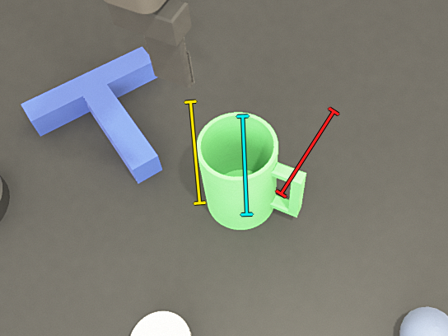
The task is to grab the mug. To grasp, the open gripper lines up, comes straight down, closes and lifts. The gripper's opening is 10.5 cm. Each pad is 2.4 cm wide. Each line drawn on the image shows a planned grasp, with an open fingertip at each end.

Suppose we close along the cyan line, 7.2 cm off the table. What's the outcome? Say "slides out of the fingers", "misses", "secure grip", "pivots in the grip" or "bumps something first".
secure grip
